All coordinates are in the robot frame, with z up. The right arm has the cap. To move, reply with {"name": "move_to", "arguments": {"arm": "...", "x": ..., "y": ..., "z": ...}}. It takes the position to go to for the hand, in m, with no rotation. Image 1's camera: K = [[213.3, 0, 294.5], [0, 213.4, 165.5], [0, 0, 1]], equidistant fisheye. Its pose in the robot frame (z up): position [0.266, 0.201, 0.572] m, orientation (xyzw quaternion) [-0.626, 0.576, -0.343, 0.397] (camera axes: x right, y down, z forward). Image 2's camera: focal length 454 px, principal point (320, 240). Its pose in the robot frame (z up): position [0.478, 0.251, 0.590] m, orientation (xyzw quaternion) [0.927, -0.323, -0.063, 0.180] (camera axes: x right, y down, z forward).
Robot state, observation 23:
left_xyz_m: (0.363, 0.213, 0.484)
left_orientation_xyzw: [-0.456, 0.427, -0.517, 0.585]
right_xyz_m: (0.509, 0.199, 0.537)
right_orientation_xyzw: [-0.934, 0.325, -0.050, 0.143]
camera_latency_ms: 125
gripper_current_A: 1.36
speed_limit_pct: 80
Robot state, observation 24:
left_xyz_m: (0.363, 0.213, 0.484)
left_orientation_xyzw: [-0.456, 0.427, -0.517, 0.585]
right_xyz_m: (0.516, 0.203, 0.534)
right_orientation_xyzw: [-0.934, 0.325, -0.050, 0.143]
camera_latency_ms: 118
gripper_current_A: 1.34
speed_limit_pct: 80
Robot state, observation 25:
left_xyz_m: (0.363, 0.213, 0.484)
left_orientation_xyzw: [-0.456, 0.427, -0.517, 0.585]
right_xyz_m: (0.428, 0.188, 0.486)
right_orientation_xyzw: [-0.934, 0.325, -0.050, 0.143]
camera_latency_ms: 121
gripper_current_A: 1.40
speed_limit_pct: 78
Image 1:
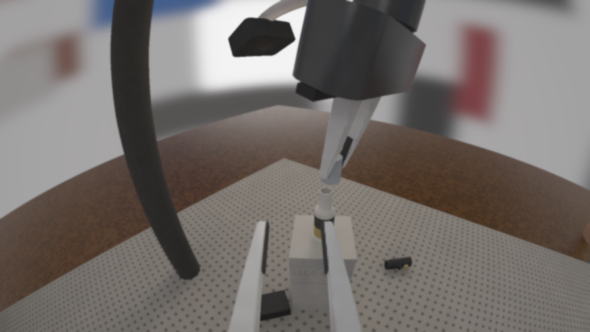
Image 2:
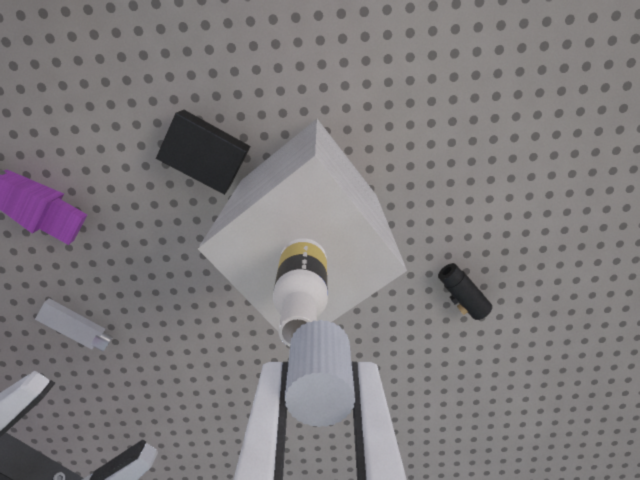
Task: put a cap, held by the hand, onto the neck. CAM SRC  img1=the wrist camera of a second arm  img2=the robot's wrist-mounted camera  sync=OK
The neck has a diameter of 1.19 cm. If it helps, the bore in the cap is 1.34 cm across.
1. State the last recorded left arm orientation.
[-0.456, 0.427, -0.517, 0.585]
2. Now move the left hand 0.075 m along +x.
{"name": "move_to", "arguments": {"arm": "left", "x": 0.438, "y": 0.213, "z": 0.484}}
